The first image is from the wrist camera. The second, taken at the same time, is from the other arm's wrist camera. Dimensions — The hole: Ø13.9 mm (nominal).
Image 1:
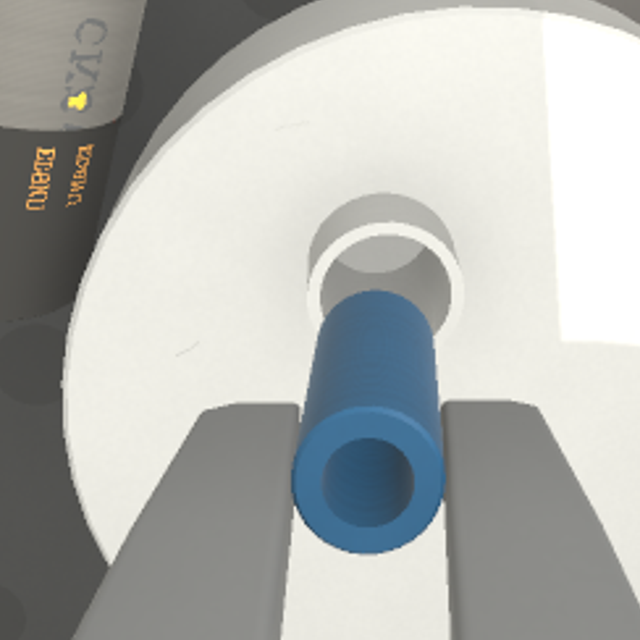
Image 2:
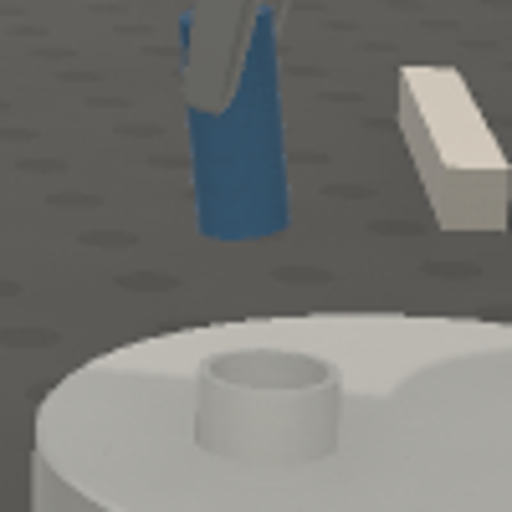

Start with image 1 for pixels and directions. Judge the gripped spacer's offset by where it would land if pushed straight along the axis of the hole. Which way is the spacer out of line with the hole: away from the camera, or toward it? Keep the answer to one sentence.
It is out of line toward the camera.
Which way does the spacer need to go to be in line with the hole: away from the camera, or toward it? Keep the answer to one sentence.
It needs to go away from the camera.
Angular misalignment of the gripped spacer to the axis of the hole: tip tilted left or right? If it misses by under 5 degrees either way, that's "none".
none
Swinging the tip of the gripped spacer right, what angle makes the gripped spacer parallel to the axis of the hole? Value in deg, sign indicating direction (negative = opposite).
-3.1
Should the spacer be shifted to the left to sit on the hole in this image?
No
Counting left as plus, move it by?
-2 mm
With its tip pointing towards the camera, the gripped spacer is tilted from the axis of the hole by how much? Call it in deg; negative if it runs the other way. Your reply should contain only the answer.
-7.0
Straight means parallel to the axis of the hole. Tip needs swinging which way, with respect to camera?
Toward the camera.
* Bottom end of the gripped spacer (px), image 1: [375, 347]
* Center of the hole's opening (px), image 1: [386, 296]
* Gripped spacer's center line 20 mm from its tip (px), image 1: [369, 451]
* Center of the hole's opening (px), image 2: [269, 370]
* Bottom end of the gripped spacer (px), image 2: [244, 225]
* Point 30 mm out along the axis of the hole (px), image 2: [282, 116]
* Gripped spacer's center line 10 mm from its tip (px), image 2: [236, 140]
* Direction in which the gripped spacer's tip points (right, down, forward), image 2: [0.10, 0.95, 0.30]
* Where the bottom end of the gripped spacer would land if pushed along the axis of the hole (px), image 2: [237, 372]
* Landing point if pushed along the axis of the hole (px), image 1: [367, 267]
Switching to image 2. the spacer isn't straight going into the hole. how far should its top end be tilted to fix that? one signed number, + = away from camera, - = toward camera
+2.2°
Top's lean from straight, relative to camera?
2.2° toward the camera.
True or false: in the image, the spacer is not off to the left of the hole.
False
